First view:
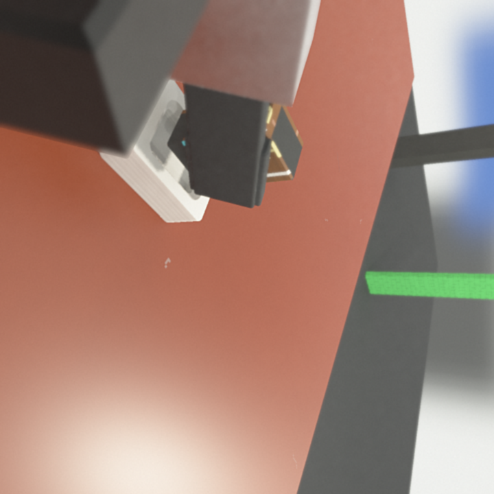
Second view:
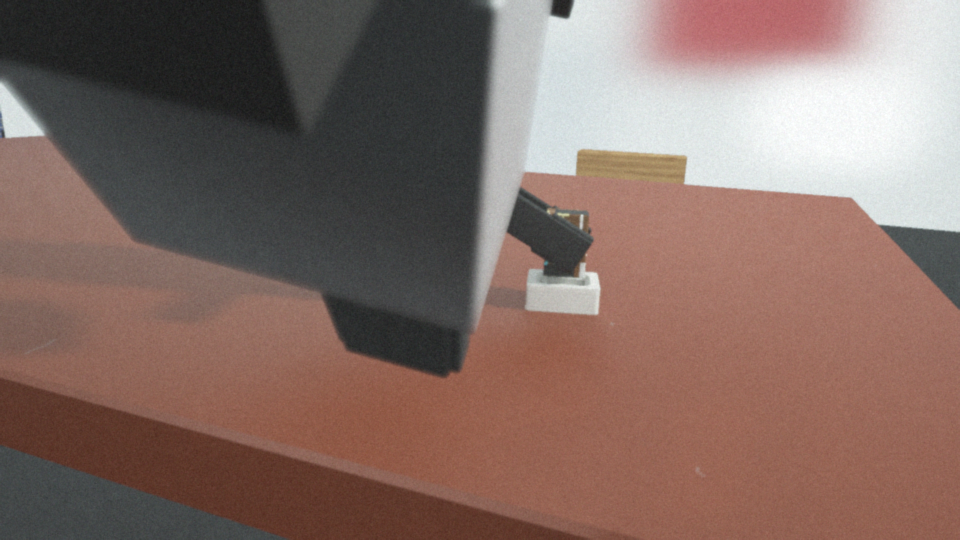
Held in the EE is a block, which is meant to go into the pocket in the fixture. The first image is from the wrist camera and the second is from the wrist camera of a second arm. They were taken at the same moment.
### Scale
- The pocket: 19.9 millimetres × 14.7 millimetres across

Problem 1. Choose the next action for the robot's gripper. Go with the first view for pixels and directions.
It's lined up and straight, so guide it straight in.

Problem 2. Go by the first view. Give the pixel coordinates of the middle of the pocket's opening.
[185, 151]

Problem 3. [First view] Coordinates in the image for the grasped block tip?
[192, 150]

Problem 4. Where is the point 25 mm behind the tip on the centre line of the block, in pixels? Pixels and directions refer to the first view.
[275, 137]

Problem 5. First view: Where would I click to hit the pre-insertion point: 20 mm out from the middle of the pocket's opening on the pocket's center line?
[248, 141]

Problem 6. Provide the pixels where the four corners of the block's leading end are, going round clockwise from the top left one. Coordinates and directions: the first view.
[182, 111], [214, 156], [201, 187], [166, 144]

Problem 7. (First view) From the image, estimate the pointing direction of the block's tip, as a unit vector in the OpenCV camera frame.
[-0.85, 0.01, 0.52]

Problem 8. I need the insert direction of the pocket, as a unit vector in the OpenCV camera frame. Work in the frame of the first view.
[-0.85, 0.01, 0.52]

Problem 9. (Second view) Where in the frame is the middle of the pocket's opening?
[563, 278]

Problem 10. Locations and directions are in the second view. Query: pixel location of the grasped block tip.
[563, 273]

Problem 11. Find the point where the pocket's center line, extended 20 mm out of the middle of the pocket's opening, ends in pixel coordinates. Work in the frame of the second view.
[565, 234]

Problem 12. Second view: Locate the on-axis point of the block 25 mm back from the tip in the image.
[567, 218]

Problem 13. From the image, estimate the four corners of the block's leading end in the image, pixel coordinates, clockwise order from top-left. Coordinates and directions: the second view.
[544, 268], [582, 271], [583, 278], [544, 275]

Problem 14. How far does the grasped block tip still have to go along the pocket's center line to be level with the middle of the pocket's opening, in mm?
2.4 mm

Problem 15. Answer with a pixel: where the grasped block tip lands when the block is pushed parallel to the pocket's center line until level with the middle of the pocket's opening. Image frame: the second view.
[563, 278]

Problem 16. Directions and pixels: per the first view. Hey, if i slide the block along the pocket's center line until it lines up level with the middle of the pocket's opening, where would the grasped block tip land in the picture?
[185, 152]
